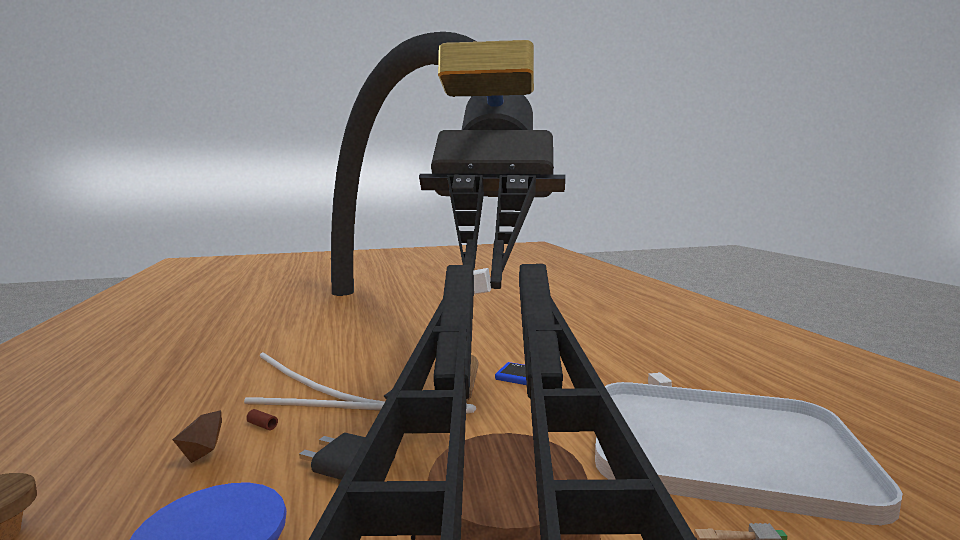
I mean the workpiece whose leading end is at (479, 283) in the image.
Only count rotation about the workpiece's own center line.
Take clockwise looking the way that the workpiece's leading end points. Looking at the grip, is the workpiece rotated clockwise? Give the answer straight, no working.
yes
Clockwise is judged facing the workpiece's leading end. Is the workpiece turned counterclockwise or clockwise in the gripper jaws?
counterclockwise
